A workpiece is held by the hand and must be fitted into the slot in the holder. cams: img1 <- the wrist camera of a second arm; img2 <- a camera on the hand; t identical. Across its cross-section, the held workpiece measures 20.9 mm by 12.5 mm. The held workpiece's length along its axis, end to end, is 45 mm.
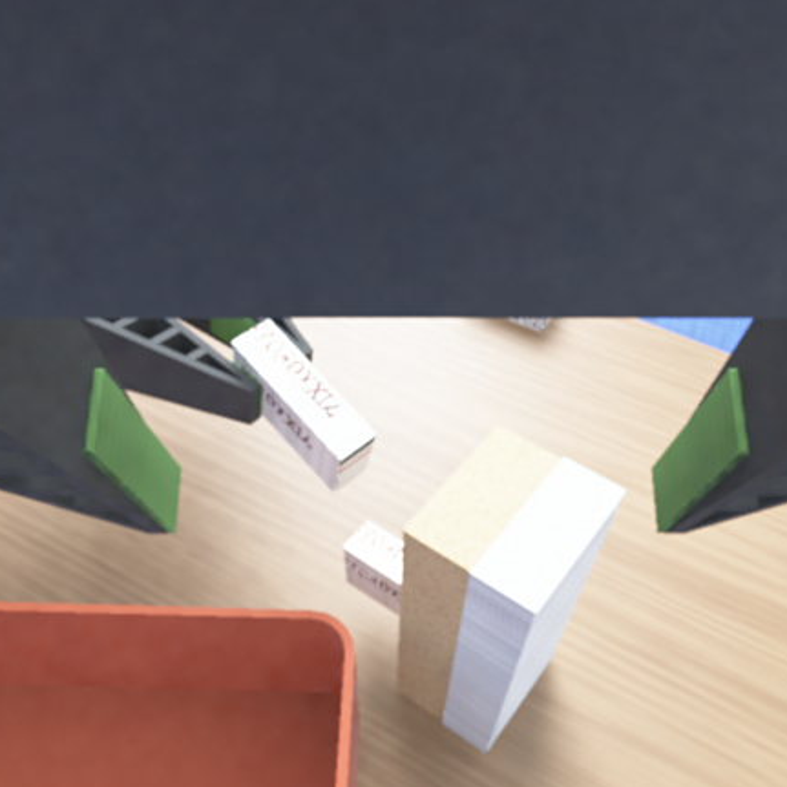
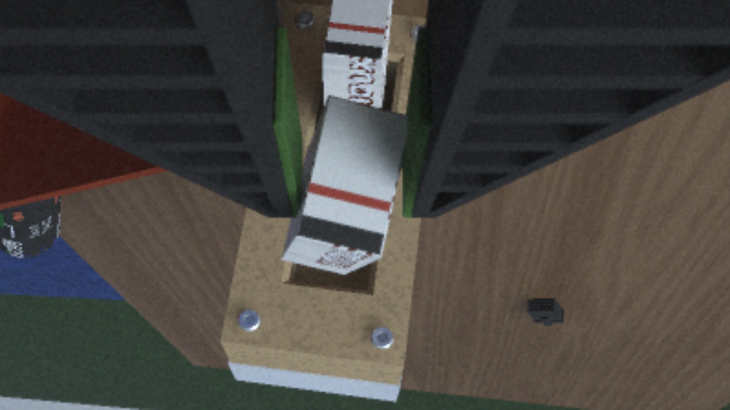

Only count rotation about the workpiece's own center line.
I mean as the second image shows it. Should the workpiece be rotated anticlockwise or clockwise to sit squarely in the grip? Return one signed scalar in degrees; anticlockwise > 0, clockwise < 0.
13

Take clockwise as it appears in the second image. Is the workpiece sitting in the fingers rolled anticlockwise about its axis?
no

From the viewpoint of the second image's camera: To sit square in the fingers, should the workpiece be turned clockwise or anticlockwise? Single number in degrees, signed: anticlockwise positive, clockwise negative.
13

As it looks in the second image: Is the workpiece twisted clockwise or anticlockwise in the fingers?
clockwise
